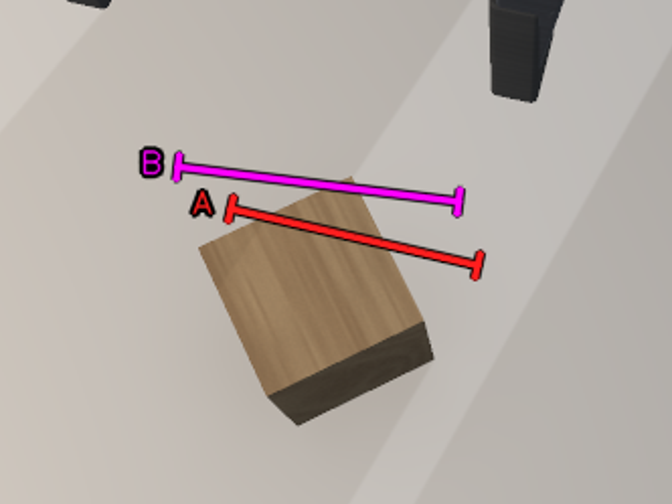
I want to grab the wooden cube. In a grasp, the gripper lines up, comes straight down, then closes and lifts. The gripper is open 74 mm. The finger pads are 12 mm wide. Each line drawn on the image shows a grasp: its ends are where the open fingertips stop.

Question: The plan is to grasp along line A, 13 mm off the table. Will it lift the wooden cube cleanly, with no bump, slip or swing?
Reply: No
